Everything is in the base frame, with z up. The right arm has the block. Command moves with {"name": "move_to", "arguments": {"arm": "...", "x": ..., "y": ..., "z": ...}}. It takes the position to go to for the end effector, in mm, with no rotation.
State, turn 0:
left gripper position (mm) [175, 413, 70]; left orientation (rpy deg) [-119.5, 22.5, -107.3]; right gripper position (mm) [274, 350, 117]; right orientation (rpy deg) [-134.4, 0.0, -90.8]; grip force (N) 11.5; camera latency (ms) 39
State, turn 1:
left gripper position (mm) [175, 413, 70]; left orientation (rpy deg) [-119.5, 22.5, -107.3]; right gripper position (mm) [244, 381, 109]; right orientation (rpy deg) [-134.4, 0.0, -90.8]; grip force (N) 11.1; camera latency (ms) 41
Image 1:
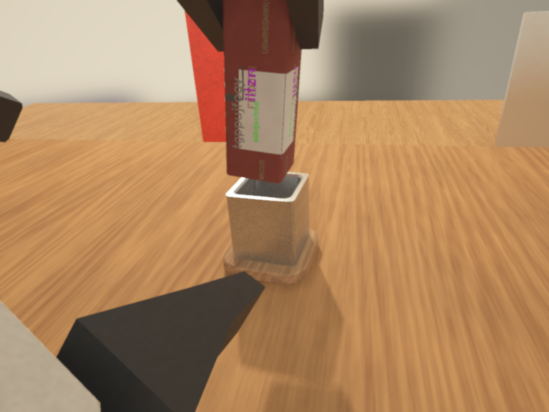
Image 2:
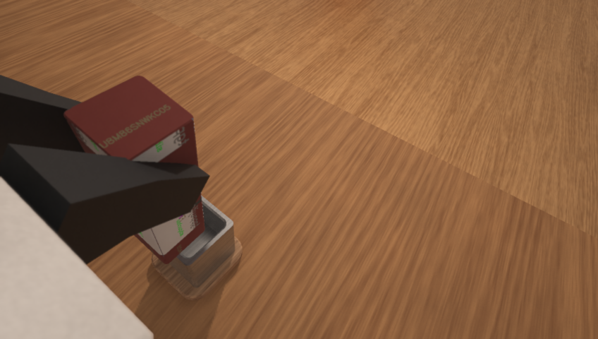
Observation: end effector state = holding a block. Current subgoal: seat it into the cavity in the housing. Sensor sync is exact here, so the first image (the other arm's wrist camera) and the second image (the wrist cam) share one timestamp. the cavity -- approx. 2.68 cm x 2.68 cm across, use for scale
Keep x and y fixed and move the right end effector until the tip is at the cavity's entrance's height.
{"name": "move_to", "arguments": {"arm": "right", "x": 244, "y": 381, "z": 96}}

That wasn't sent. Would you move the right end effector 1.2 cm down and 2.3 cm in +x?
{"name": "move_to", "arguments": {"arm": "right", "x": 267, "y": 381, "z": 97}}
